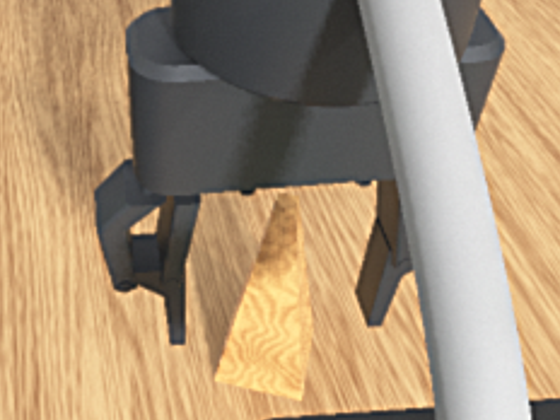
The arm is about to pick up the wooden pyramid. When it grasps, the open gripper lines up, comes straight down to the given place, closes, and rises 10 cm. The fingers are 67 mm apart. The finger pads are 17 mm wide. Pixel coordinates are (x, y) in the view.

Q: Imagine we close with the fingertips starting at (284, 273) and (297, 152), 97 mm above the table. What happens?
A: It's held firmly, and lifts cleanly.
